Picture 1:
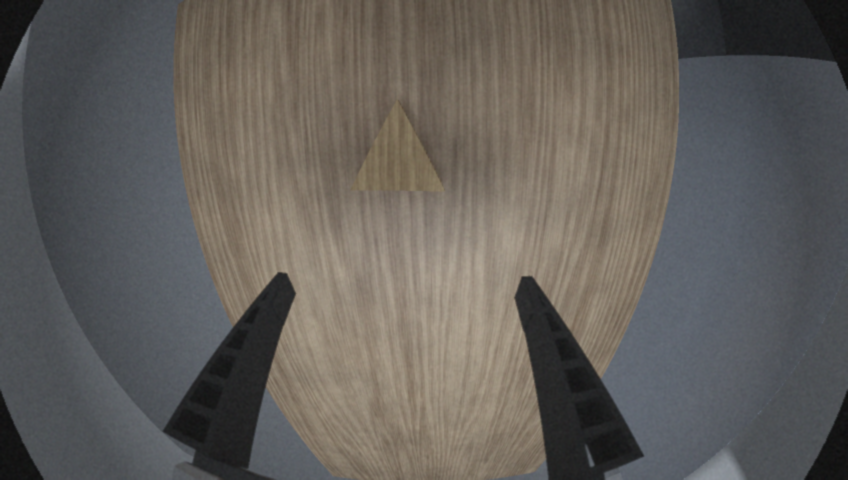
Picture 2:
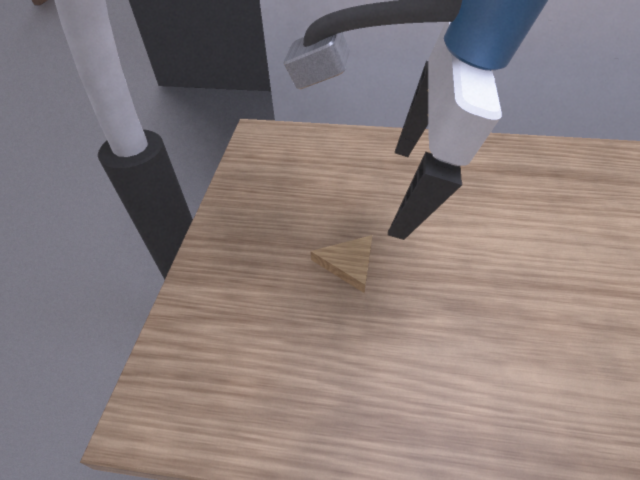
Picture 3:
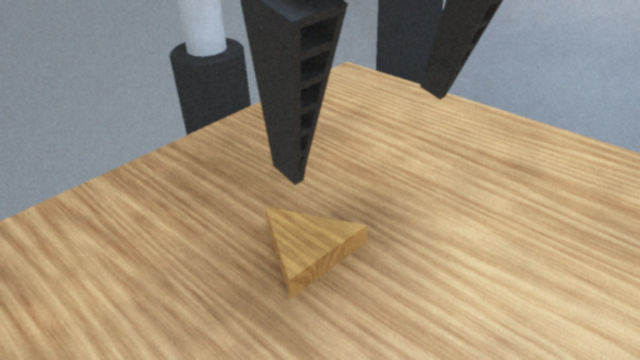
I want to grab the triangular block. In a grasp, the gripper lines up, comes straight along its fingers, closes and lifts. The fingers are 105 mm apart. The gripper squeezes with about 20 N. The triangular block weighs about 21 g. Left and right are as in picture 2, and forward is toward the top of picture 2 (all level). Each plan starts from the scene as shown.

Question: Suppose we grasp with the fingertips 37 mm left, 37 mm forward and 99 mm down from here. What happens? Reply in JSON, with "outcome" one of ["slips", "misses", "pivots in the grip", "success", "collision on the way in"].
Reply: {"outcome": "collision on the way in"}

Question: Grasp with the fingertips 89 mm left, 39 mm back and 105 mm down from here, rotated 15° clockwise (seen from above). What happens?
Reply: A finger hits the triangular block on the way in.

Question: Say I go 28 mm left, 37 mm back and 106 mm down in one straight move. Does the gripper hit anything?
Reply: Yes

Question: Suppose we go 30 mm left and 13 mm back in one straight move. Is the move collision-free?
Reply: Yes.

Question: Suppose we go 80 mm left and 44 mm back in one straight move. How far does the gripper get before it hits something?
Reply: All the way

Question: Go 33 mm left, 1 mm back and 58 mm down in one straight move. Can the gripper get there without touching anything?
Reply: Yes
